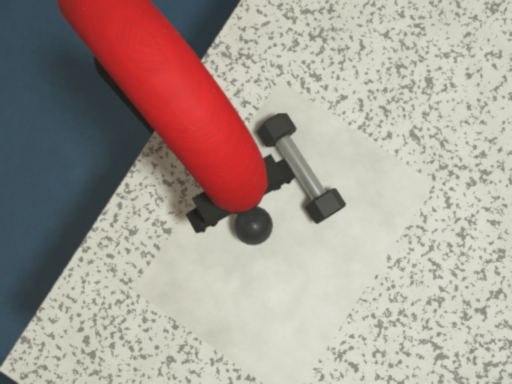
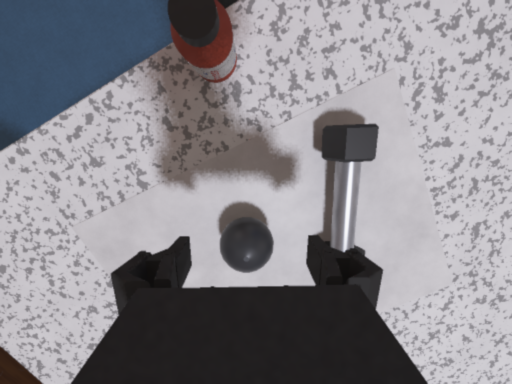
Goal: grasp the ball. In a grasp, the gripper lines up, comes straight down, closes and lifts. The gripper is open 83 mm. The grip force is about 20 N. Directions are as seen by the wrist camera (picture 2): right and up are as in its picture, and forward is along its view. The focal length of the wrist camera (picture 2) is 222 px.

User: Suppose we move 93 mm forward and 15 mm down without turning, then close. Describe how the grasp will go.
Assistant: It's held firmly, and lifts cleanly.

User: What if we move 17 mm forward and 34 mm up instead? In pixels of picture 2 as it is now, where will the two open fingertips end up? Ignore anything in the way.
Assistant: (197, 201) and (302, 201)

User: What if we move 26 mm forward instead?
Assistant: (200, 242) and (299, 241)

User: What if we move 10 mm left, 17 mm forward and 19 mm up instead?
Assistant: (184, 221) and (289, 220)

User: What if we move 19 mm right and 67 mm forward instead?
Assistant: (229, 233) and (310, 232)

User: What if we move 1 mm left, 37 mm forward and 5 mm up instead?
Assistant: (202, 234) and (296, 233)

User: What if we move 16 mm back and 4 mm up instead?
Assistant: (183, 252) and (312, 250)

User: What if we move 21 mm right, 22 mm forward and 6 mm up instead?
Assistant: (224, 236) and (325, 235)
